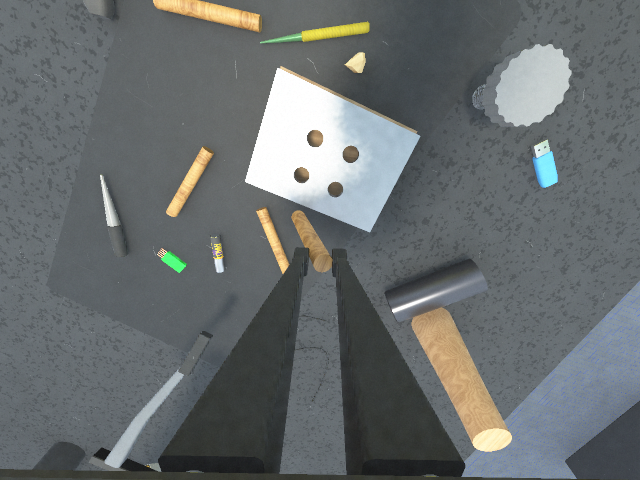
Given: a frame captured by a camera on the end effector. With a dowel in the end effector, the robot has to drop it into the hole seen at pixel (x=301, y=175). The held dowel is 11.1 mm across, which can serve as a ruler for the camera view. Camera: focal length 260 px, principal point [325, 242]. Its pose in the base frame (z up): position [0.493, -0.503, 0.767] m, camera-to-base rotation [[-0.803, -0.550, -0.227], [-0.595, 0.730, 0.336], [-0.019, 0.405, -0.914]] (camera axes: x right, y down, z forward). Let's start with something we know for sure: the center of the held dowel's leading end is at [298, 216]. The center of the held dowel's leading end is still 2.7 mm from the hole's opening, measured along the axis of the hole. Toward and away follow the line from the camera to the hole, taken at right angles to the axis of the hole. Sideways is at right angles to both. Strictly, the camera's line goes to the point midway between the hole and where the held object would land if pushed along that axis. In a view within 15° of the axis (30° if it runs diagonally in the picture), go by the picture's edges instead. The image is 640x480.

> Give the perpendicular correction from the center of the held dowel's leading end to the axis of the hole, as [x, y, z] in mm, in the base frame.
[16.8, -28.8, 0.0]
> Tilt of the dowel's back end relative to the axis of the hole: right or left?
Right
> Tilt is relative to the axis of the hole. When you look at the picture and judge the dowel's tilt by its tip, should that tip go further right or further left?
The tip should go further right.
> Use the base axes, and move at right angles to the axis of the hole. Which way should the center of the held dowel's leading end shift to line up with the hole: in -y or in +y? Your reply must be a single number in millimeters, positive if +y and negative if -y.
-28.8
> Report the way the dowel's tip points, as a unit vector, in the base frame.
[0.23, 0.16, -0.96]
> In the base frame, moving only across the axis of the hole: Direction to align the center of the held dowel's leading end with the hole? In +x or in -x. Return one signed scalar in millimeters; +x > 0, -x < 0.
+16.8
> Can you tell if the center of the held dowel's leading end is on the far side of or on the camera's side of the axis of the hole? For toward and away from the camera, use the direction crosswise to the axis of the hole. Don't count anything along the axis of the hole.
Far side
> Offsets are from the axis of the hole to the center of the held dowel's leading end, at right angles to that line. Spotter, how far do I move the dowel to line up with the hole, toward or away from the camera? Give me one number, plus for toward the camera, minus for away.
+31.4 mm
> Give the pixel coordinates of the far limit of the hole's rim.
[298, 182]
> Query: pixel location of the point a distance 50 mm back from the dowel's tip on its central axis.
[311, 241]
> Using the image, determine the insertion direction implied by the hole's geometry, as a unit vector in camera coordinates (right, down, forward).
[0.02, -0.41, 0.91]
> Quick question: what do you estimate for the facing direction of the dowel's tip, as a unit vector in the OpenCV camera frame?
[-0.26, -0.40, 0.88]
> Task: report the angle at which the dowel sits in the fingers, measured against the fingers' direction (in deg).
15°
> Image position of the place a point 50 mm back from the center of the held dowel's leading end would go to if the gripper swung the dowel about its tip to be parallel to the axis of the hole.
[289, 241]
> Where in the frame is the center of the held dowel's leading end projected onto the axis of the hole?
[301, 175]
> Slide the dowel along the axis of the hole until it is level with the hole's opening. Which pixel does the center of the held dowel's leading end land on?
[298, 215]
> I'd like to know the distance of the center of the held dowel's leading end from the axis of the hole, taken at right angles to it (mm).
33.3 mm
